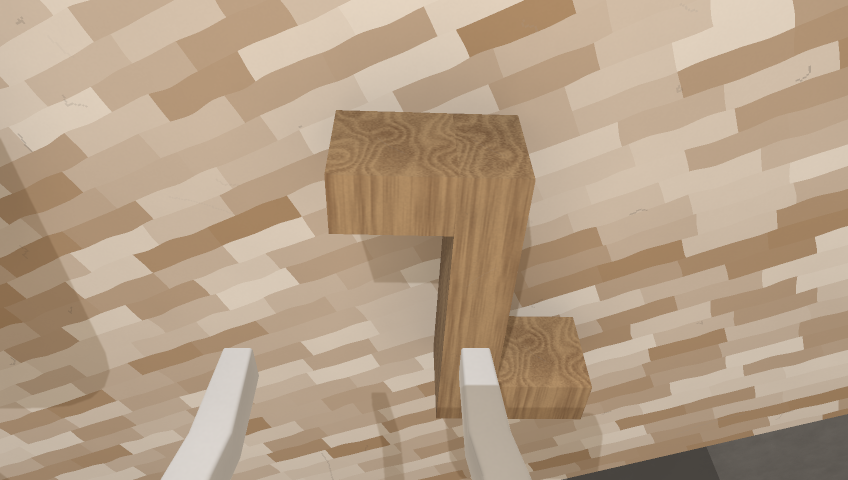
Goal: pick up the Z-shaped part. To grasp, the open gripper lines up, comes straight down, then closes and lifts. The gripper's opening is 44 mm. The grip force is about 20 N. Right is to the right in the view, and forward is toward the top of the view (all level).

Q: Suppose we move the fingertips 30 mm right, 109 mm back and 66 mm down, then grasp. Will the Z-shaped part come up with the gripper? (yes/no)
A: no

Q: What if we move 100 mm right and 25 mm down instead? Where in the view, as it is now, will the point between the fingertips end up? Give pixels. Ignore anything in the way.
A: [766, 274]

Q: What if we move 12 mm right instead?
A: [416, 361]

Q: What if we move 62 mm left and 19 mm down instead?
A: [101, 303]

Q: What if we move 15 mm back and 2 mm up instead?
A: [362, 409]

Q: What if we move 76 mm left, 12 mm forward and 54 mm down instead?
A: [85, 176]

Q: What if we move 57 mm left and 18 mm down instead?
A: [123, 305]

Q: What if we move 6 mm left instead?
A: [330, 363]
